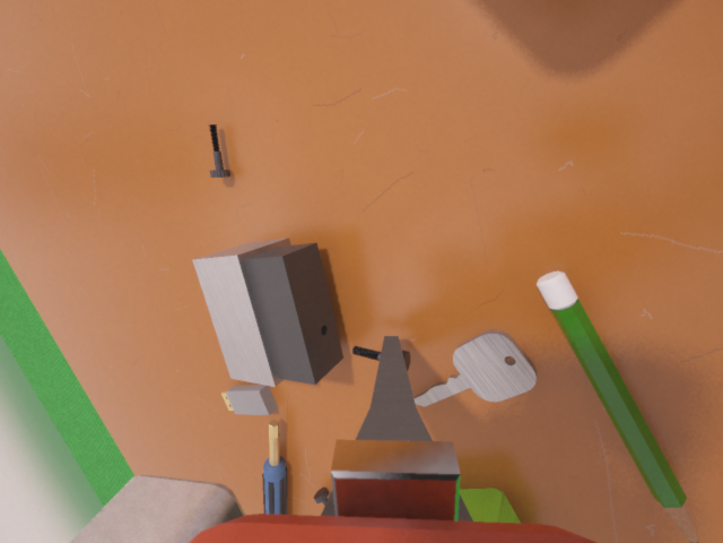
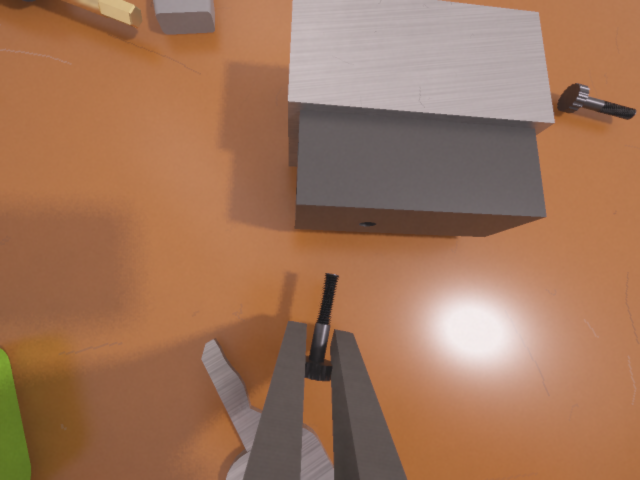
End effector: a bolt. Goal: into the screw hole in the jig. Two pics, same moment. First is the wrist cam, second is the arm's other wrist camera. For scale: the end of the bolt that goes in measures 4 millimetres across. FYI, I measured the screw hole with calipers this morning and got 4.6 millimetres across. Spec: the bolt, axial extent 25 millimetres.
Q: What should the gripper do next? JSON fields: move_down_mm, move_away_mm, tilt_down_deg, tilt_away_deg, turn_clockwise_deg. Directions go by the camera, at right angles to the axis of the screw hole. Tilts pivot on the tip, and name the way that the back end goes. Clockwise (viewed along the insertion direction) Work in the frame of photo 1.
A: {"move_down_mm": -7.5, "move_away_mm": -5.4, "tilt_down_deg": -8, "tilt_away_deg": -6, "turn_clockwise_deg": 0}
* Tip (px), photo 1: (354, 349)
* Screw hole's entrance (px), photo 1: (324, 330)
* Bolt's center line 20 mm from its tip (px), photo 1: (396, 360)
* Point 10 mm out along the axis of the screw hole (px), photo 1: (342, 331)
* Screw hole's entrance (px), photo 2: (367, 224)
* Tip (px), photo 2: (332, 274)
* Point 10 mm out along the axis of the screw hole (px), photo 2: (367, 261)
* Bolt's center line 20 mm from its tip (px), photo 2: (317, 354)
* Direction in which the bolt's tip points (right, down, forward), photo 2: [0.19, -0.96, 0.19]
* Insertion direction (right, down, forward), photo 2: [0.02, -0.98, 0.20]
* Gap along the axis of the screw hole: 13 mm
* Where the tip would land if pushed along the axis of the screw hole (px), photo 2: (332, 223)
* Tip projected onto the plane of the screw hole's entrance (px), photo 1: (329, 347)
